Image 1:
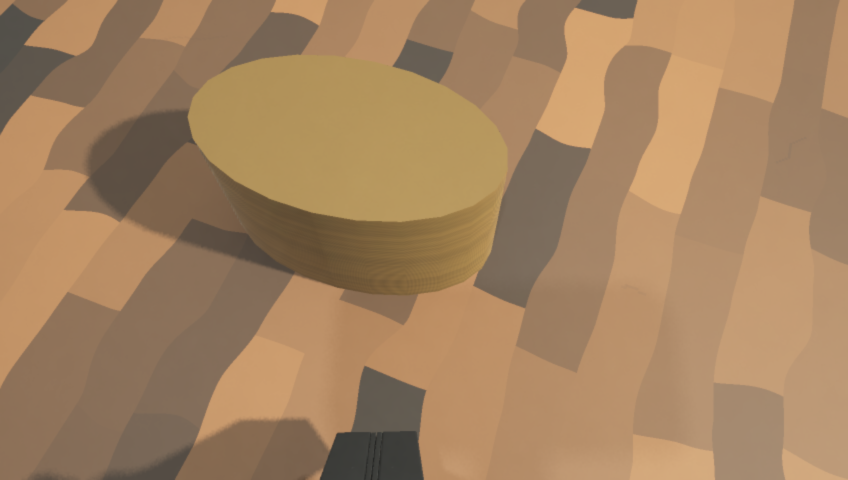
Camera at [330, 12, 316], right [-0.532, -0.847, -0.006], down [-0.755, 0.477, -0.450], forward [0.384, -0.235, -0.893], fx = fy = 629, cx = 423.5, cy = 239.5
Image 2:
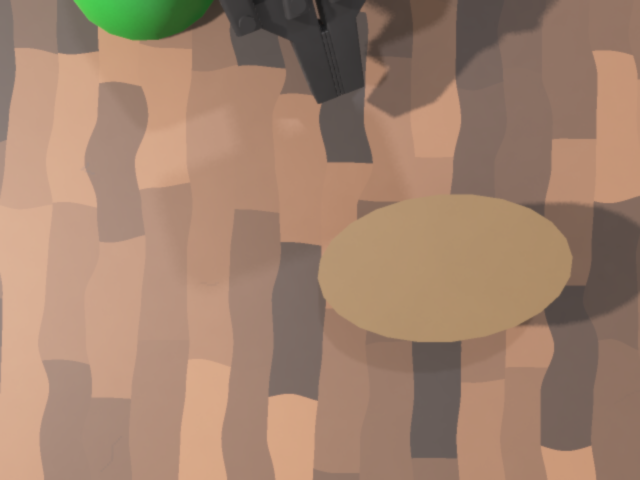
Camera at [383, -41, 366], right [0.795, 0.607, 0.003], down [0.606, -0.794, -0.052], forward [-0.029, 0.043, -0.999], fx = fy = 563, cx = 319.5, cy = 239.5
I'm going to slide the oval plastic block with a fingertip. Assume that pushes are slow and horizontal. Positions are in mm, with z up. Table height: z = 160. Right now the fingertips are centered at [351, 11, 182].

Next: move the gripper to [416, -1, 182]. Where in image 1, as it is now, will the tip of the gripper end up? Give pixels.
[285, 196]

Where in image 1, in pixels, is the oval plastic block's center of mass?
[354, 181]

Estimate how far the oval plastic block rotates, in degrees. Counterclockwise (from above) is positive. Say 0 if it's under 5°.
-24
